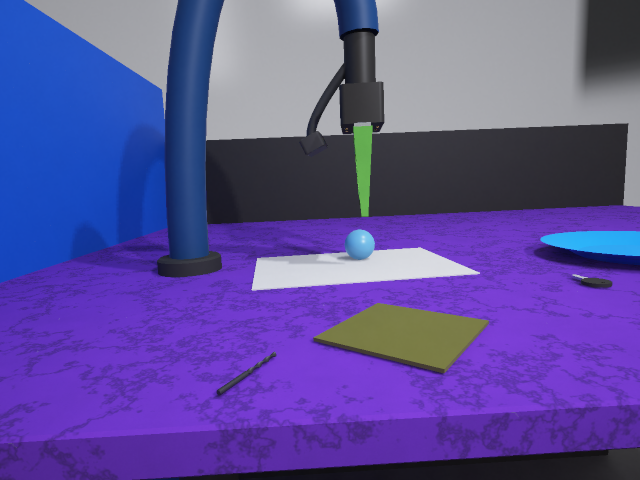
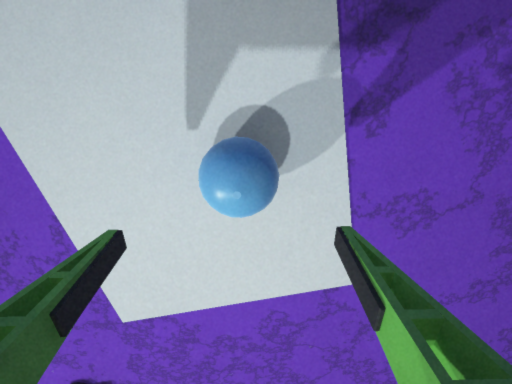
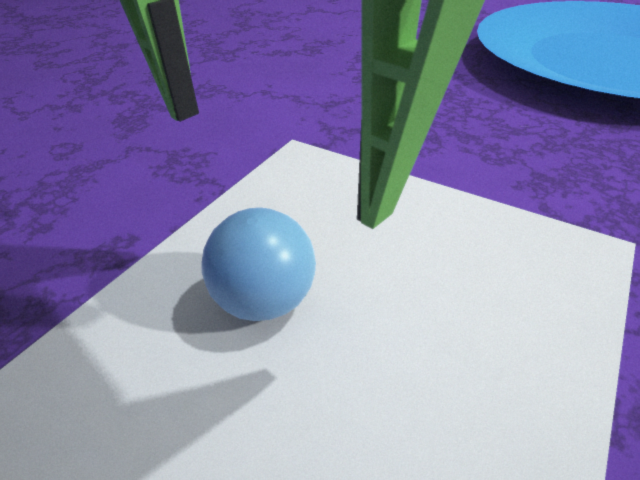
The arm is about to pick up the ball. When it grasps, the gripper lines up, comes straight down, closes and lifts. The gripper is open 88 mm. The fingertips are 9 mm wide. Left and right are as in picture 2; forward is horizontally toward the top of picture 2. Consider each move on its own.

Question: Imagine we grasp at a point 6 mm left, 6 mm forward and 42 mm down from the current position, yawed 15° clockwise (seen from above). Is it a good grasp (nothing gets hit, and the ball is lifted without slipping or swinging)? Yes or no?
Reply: Yes

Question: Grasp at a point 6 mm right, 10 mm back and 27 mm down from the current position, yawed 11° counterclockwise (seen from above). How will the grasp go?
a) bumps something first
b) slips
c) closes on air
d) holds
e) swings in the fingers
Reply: c

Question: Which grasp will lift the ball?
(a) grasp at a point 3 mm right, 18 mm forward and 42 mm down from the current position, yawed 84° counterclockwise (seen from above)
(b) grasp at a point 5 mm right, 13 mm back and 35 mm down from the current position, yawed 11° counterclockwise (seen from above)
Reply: (a)

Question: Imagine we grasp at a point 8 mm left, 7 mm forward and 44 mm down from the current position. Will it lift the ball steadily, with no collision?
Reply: Yes.

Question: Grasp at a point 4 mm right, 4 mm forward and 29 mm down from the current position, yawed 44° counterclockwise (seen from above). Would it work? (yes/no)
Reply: no

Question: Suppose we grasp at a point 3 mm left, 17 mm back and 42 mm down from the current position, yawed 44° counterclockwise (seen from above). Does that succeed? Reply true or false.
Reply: false

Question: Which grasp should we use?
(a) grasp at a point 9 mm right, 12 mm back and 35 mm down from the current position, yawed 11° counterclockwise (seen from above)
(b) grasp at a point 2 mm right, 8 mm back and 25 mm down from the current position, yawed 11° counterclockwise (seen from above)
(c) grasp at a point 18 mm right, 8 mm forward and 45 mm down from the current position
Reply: (c)
